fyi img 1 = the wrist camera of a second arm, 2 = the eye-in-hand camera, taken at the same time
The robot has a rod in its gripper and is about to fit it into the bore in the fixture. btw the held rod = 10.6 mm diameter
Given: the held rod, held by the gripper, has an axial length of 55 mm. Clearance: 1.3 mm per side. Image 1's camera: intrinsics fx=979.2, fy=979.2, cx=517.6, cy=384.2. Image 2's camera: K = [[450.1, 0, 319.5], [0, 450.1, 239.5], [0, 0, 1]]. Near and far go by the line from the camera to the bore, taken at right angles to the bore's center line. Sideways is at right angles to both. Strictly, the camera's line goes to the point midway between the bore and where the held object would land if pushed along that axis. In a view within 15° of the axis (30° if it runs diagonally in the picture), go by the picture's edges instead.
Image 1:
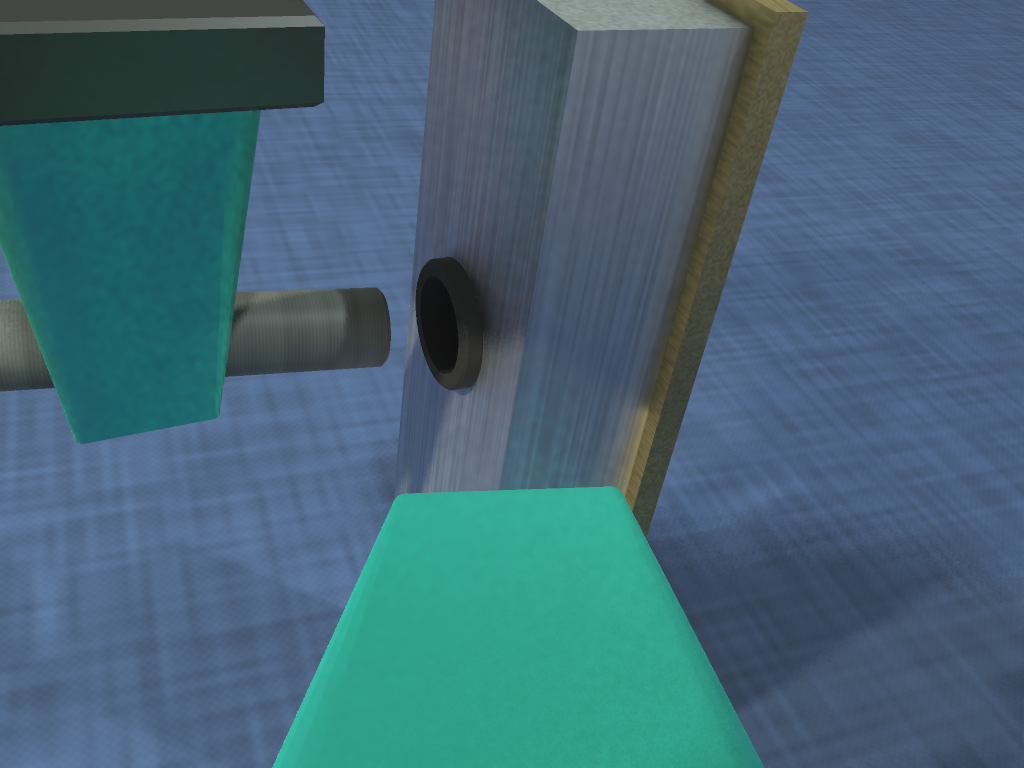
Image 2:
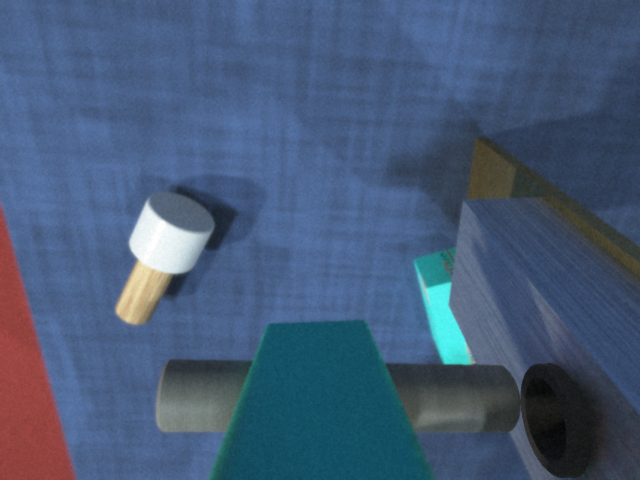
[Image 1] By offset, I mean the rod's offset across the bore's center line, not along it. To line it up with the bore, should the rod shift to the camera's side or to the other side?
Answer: the camera's side

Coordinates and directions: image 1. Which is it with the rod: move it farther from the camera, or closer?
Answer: Move it closer to the camera, 4 mm.

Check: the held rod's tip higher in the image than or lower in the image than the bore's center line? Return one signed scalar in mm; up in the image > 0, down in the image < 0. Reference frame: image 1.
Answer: 1

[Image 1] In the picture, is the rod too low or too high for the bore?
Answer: It's too high in the picture.

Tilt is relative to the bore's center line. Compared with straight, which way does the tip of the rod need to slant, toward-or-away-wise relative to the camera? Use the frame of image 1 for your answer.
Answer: Away from the camera

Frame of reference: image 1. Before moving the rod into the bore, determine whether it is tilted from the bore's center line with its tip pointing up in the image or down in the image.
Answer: Down

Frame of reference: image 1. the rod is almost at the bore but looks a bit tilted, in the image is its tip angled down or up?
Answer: its tip is angled down.
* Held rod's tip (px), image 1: (381, 326)
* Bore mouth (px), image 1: (438, 325)
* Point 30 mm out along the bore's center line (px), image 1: (207, 360)
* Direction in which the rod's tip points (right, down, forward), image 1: [0.93, -0.07, 0.37]
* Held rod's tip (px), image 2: (505, 397)
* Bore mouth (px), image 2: (543, 418)
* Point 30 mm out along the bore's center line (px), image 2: (365, 425)
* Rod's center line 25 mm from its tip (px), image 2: (357, 396)
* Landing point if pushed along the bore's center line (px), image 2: (544, 396)
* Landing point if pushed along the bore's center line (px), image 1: (428, 320)

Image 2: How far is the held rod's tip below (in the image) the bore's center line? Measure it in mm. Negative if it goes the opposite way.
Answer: -3

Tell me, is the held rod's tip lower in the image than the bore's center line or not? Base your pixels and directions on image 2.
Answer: No
